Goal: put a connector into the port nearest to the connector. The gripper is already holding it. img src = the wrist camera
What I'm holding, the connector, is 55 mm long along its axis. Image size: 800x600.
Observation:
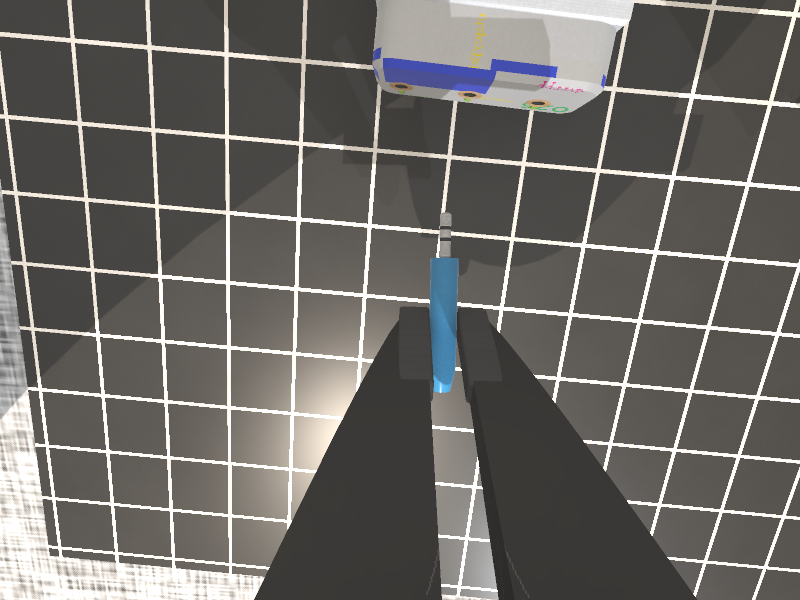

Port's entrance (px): [469, 94]
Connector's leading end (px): [445, 213]
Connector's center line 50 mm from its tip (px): [441, 373]
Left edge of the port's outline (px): [463, 94]
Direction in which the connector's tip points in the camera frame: [0.02, -1.00, -0.04]
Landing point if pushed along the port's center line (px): [463, 88]
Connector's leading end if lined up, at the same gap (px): [452, 214]
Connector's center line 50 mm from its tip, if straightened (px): [424, 363]

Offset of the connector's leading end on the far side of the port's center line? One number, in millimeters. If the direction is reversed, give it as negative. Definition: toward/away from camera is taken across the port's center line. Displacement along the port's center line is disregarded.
-5.6

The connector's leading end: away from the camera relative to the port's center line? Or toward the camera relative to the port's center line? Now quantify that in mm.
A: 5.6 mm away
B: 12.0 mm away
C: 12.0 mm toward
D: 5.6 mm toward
D

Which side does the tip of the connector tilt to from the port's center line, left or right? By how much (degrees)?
Left, 7°

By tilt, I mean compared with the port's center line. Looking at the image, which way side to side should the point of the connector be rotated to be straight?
Right

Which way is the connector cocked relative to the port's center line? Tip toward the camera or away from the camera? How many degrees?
Away, 10°
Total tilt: 12°
